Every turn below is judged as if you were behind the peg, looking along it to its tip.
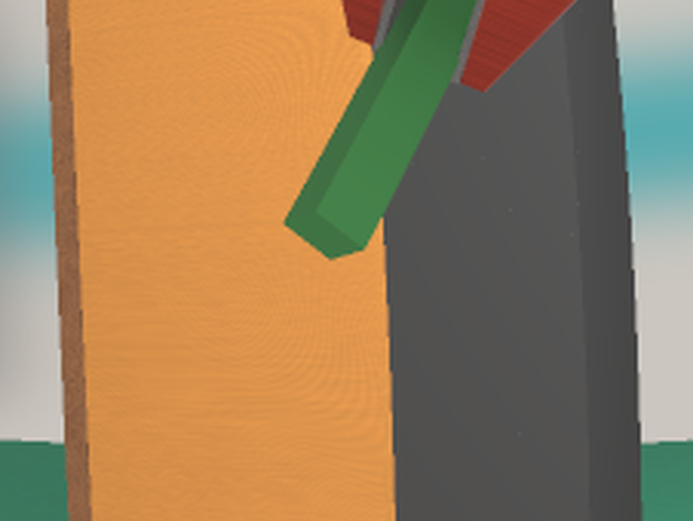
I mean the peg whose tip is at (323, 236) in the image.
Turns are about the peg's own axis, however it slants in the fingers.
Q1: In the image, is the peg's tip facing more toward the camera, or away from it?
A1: toward

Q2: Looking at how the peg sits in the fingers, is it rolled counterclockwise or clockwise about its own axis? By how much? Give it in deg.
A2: 30 degrees counterclockwise

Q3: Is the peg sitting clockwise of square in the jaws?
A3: no
